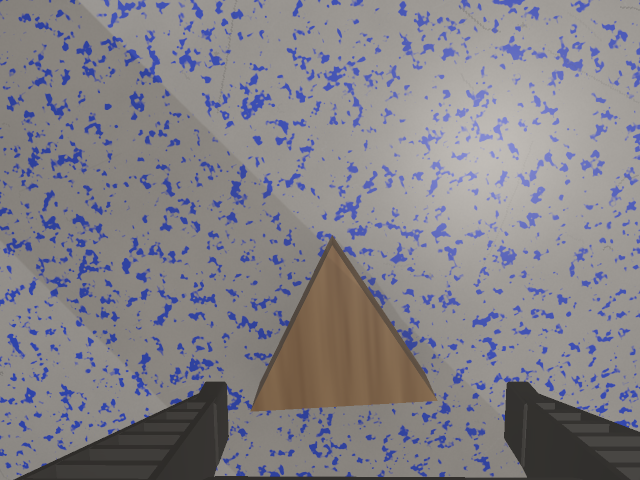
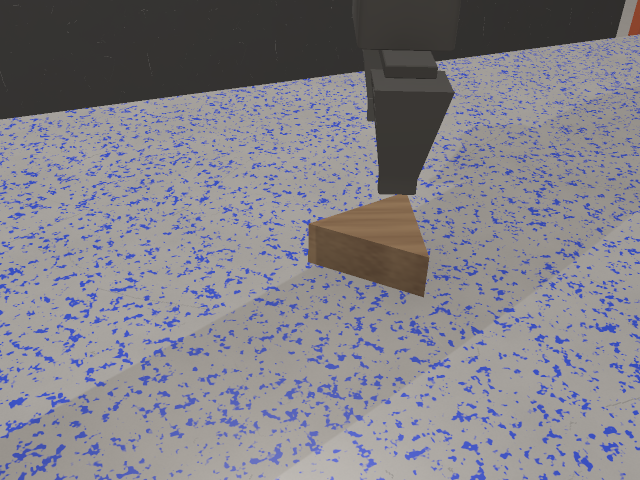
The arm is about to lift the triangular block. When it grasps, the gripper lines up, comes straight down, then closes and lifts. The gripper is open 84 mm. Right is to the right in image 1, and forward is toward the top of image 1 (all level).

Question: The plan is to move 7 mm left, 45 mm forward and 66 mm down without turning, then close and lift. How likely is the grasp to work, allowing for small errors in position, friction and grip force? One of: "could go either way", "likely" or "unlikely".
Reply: could go either way

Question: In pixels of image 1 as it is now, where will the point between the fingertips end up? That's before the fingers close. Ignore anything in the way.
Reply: [338, 234]

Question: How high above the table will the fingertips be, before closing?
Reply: 4 mm

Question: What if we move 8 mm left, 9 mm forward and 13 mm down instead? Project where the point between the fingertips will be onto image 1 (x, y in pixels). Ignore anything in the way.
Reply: [337, 365]

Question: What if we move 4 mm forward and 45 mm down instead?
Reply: [358, 344]

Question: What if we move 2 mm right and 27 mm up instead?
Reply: [381, 460]

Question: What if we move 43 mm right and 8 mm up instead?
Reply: [517, 425]
